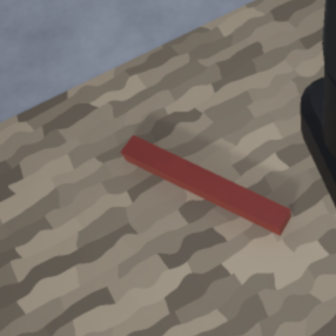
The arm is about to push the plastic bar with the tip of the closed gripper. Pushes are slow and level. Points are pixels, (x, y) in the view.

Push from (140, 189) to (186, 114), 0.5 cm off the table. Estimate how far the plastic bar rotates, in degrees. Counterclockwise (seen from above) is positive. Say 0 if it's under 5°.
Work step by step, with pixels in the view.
In the view, it goes mostly up.
The center of mass is at (204, 183).
The push's line passes left of the center of mass.
Pushing up, left of the center of mass, turns it clockwise.
Answer: -40
